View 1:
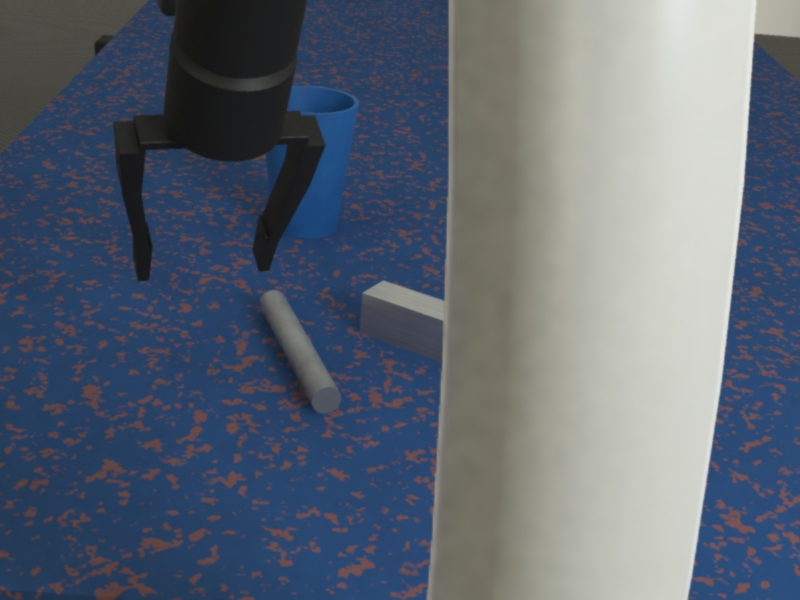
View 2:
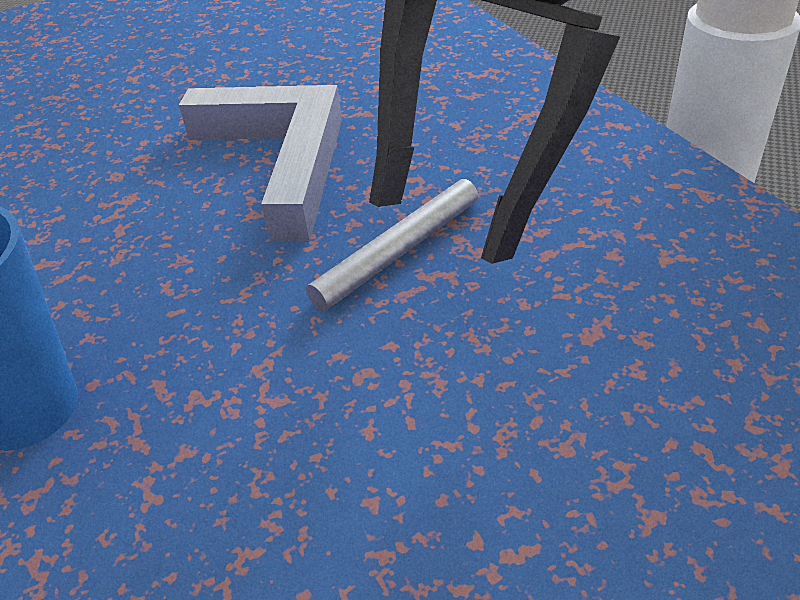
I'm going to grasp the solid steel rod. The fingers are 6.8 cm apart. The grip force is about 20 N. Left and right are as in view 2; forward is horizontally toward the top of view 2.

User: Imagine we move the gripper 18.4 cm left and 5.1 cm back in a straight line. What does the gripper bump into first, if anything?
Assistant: The cup
